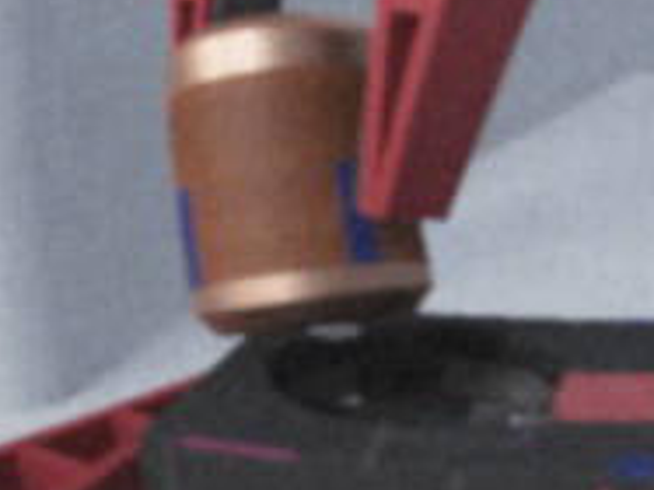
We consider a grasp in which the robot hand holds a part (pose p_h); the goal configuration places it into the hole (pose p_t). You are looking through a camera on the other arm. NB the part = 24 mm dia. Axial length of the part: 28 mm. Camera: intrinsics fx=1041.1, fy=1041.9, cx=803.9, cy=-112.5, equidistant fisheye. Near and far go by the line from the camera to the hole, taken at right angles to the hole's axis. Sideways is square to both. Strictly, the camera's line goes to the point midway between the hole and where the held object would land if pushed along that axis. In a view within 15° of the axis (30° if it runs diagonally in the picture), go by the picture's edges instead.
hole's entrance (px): (417, 367)
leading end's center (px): (318, 324)
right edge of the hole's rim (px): (559, 362)
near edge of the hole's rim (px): (428, 422)
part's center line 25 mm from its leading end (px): (280, 74)
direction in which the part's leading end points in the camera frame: [0.25, 0.90, -0.35]
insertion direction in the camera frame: [-0.01, 0.99, -0.12]
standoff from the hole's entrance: 0.0049 m
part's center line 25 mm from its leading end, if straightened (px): (312, 64)
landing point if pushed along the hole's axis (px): (322, 372)
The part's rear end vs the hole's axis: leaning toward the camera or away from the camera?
away
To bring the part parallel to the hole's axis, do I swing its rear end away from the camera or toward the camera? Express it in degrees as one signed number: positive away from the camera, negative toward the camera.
-19
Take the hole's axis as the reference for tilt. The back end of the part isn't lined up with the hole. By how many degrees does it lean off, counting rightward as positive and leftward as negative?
-8°
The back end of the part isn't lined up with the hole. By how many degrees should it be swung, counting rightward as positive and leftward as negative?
+8°
